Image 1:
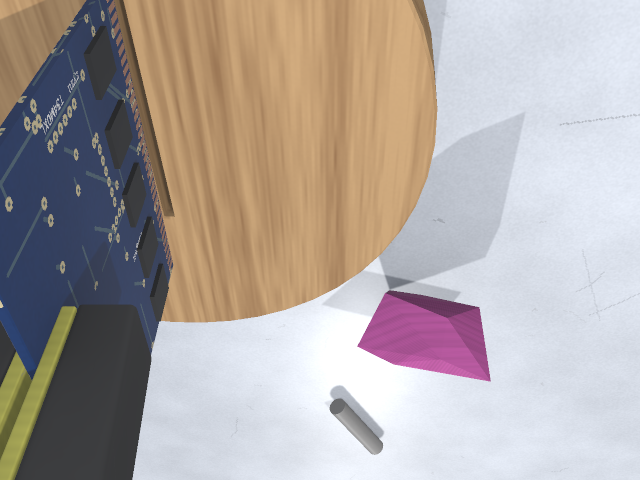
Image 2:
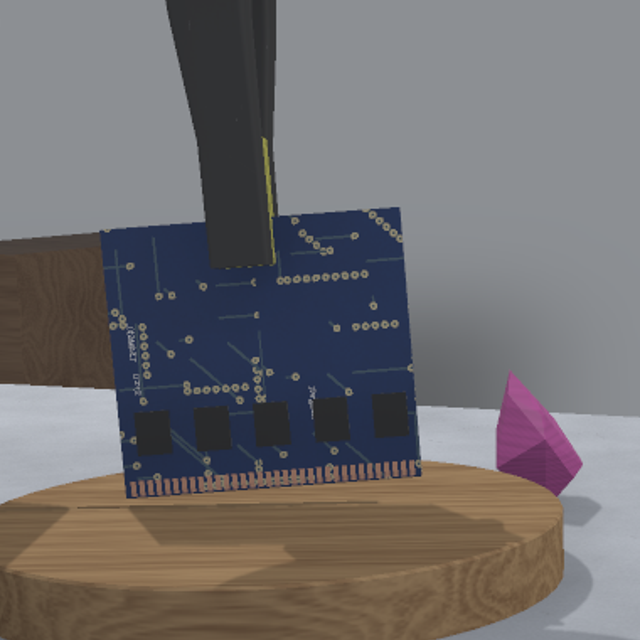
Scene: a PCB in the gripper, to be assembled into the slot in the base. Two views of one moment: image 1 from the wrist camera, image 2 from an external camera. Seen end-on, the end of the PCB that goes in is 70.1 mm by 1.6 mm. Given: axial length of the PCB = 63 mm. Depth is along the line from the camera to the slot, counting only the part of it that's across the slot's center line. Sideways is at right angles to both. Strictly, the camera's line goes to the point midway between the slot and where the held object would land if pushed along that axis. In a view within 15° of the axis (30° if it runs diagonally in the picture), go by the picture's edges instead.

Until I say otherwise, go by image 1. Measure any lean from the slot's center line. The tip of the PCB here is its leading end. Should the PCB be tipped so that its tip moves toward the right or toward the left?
Its tip should move toward the right.

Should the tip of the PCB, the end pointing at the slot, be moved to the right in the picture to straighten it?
Yes

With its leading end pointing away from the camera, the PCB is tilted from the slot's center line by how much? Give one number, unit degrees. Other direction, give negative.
+5.2

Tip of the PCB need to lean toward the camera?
Yes

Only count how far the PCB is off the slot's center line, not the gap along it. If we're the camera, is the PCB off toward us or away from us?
away from us
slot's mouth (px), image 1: (138, 90)
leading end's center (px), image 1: (143, 146)
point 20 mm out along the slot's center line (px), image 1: (107, 150)
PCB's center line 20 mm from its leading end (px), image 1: (121, 206)
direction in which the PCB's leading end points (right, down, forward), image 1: [0.00, -0.68, 0.74]
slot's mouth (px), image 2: (228, 504)
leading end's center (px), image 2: (274, 487)
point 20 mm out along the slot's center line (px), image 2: (223, 421)
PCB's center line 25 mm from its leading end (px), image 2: (265, 382)
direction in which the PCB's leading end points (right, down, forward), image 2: [0.08, 0.99, 0.09]
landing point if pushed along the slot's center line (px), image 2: (275, 504)
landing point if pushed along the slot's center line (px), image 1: (148, 135)

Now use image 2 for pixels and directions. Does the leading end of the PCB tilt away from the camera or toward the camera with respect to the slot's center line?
toward

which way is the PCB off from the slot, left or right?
right

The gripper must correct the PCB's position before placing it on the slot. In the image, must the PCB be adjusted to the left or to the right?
To the left
